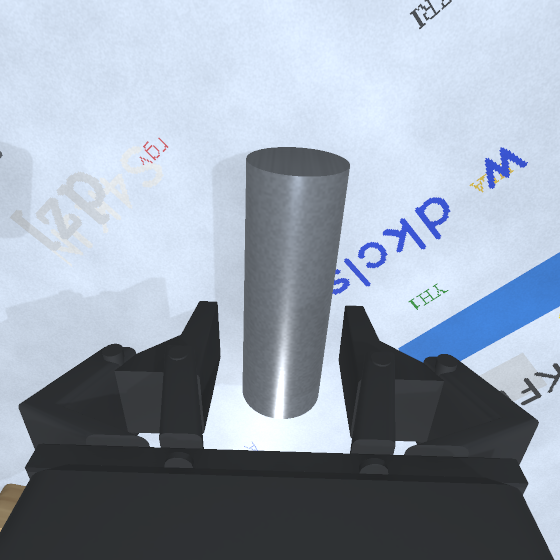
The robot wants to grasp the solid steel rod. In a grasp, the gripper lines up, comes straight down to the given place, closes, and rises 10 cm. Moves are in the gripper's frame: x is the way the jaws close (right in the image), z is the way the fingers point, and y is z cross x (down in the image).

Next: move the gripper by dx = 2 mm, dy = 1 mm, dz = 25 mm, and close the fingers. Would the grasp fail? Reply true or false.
false
